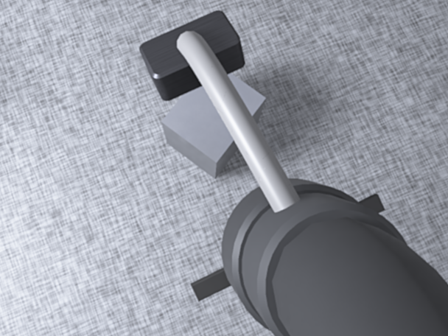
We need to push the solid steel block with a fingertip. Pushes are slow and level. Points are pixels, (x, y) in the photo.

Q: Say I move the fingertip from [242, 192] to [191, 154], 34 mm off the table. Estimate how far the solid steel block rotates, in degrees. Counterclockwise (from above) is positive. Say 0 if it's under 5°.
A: -30
